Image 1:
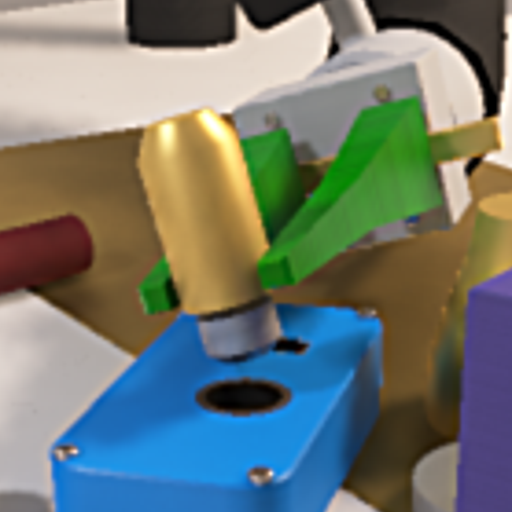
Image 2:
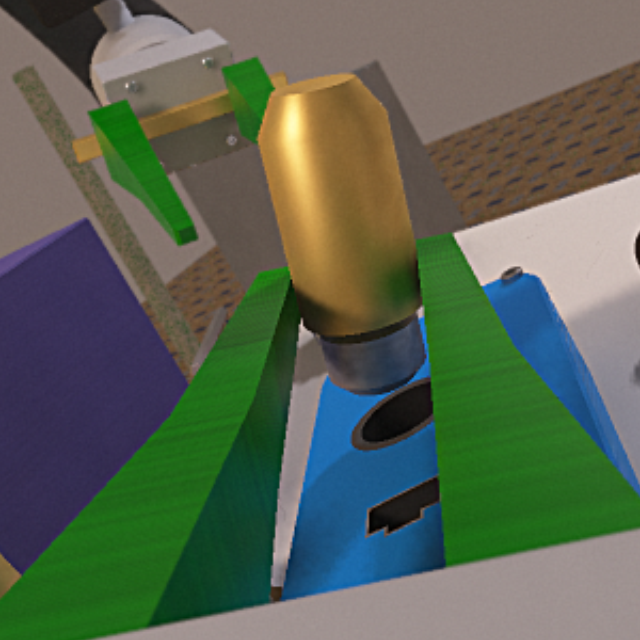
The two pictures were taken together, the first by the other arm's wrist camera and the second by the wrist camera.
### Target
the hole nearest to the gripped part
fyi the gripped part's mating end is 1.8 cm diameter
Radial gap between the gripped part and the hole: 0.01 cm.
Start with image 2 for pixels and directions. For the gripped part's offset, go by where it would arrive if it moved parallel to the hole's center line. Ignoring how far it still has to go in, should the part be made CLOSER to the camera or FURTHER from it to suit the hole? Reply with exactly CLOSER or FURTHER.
FURTHER
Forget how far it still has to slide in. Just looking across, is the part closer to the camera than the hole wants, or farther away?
closer
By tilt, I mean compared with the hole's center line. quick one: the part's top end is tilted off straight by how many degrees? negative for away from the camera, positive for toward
+6°
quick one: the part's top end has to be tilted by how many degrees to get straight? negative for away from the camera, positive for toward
-6°
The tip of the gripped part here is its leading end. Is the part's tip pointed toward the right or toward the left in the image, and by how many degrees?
Toward the left, 15°
